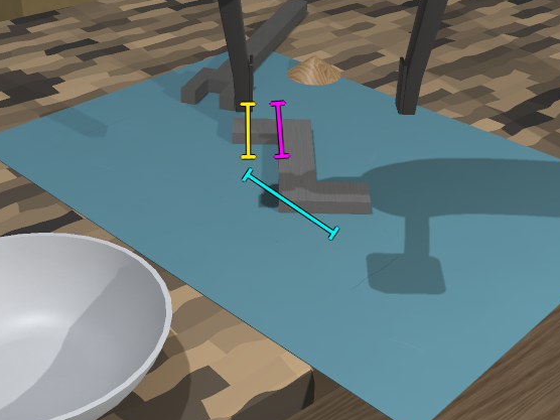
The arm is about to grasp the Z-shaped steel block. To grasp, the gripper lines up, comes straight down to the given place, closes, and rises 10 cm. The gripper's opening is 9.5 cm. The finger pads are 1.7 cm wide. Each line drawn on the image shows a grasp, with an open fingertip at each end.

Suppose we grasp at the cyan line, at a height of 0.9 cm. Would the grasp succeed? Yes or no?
No
